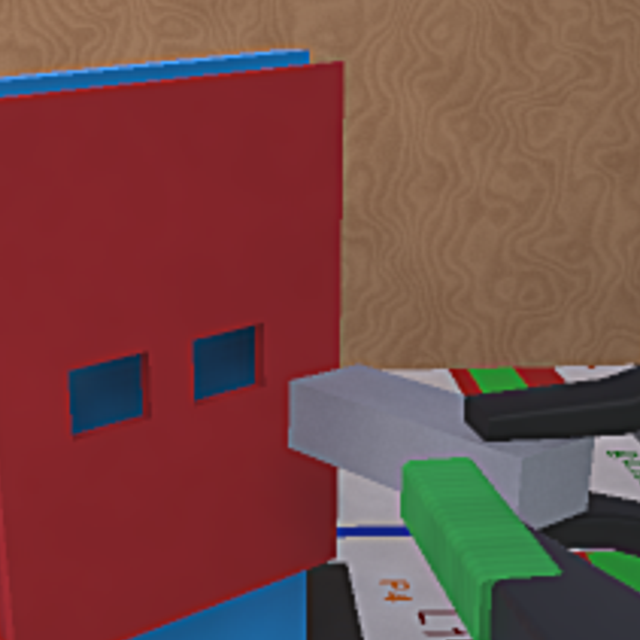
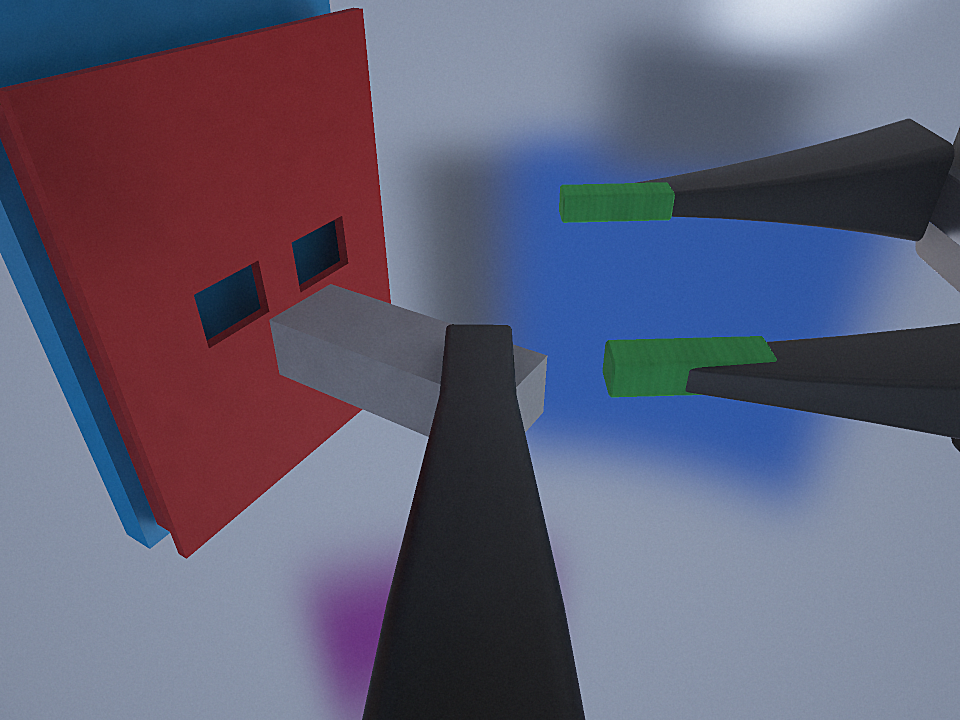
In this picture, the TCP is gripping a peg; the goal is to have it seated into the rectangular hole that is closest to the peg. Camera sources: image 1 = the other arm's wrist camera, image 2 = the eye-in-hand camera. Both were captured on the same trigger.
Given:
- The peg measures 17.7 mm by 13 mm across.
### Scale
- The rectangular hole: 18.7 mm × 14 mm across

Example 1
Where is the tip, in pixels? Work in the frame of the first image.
[324, 405]
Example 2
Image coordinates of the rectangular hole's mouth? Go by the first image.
[229, 364]
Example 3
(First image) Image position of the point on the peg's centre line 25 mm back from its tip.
[424, 439]
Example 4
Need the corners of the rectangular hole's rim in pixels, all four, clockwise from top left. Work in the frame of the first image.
[192, 340], [264, 322], [264, 387], [194, 406]
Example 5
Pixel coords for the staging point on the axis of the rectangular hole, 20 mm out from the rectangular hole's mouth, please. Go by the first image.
[295, 386]
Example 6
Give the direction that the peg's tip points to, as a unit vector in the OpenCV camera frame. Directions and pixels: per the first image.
[-0.55, -0.26, 0.80]
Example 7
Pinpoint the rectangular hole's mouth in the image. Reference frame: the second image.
[234, 303]
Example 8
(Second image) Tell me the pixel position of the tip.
[305, 328]
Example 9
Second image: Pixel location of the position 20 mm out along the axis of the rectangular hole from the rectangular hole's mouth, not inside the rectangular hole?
[298, 327]
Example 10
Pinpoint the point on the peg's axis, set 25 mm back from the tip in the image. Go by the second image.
[401, 364]
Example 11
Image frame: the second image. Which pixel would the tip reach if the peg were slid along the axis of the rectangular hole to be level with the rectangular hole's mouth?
[222, 297]
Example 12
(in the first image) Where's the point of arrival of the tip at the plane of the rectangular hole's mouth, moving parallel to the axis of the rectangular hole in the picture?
[239, 375]
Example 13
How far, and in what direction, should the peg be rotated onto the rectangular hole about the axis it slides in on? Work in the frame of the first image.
2 degrees counterclockwise
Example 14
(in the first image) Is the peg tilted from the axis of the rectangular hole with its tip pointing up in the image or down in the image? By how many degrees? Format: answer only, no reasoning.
0°
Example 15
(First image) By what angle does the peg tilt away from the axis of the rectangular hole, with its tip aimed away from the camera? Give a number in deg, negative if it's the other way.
0
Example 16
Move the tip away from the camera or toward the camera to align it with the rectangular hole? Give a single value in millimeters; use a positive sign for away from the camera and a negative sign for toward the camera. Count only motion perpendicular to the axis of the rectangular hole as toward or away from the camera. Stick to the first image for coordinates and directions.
-4
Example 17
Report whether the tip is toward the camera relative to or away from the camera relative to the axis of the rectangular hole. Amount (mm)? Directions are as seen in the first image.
away, 4 mm
